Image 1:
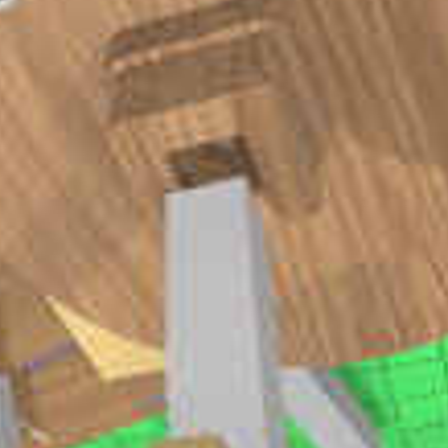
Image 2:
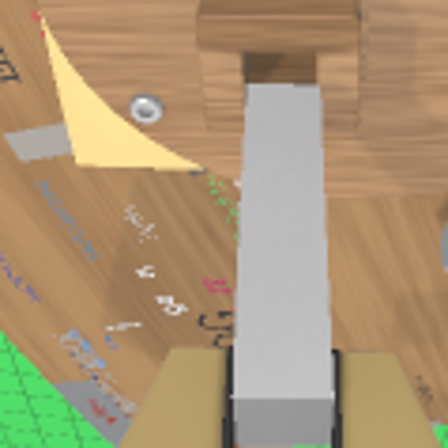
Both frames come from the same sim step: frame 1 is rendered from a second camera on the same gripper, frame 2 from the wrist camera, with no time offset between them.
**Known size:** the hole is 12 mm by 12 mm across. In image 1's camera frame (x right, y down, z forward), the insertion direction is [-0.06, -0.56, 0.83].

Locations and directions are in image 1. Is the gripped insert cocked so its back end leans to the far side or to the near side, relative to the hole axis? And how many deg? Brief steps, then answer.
If it were straight, the gripped insert would be seen about 44° from end-on
It's seen about 44° from end-on
Its back end leans 44 - 44 = 0°
Answer: 0°

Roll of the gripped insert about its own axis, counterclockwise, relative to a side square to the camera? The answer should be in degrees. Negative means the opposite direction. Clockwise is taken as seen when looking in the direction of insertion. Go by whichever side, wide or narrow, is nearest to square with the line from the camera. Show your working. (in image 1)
Across its leading end, its midline runs from (180, 221) to (255, 203)
Square to the camera, that would run from (178, 214) to (257, 211)
So it's rolled about 16° counterclockwise
Answer: 16
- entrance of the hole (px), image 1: (216, 174)
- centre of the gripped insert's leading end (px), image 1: (217, 212)
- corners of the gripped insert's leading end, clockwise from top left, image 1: (167, 194), (244, 175), (266, 230), (192, 247)
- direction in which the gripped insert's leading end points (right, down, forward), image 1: [-0.12, -0.56, 0.82]
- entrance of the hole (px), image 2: (279, 80)
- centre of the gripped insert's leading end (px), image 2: (283, 112)
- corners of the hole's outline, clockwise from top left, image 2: (241, 52), (315, 52), (316, 106), (245, 106)
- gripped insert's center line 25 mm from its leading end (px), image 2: (282, 229)
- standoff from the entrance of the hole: 7.6 mm
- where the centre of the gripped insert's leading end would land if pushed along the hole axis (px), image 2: (284, 80)
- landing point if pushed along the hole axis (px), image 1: (219, 178)
